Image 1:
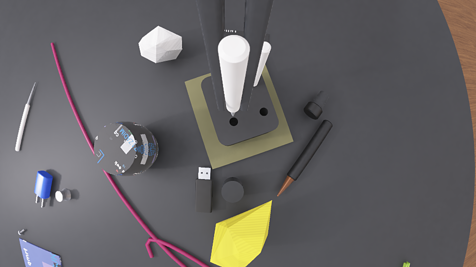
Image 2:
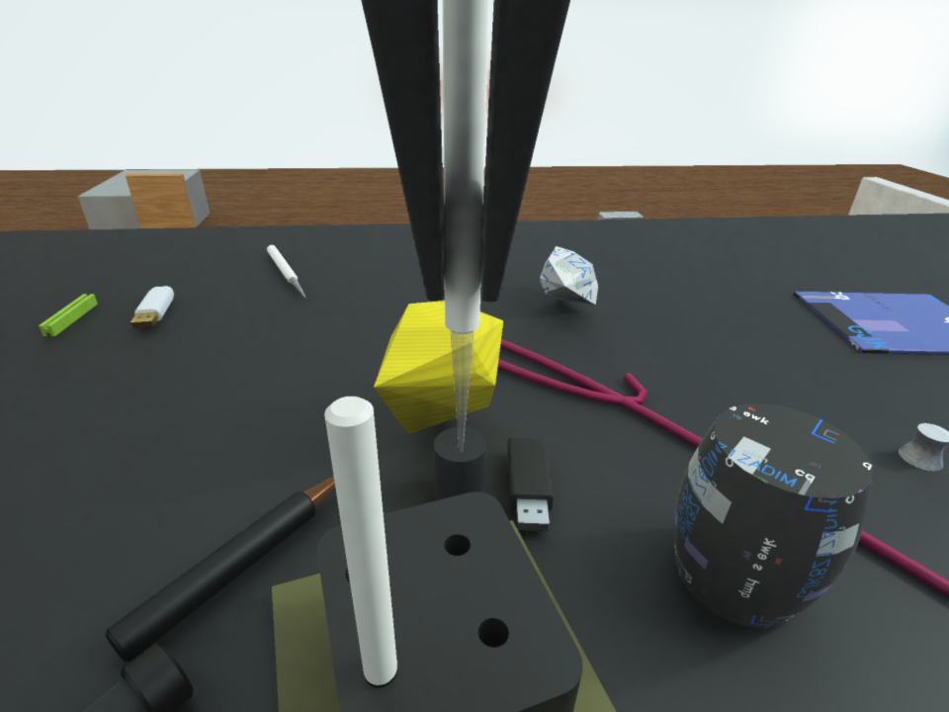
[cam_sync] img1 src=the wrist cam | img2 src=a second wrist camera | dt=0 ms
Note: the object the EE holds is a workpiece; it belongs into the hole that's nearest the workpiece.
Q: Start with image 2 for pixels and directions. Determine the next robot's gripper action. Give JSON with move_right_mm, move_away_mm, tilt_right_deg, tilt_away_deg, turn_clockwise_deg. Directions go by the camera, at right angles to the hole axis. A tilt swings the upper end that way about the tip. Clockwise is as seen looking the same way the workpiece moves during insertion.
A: {"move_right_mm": -0.7, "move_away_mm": 0.2, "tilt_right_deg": 0, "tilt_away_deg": 0, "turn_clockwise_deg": 0}
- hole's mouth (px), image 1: x=233, y=121
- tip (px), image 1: x=233, y=115
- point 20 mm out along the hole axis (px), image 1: x=233, y=118
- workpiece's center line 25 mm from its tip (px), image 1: x=233, y=109
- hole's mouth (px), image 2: x=457, y=544
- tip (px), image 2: x=460, y=451
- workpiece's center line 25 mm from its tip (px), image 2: x=461, y=363
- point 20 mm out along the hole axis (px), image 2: x=457, y=491
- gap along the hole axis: 33.7 mm
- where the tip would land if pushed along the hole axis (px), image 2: x=459, y=545
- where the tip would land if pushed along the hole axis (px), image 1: x=232, y=121
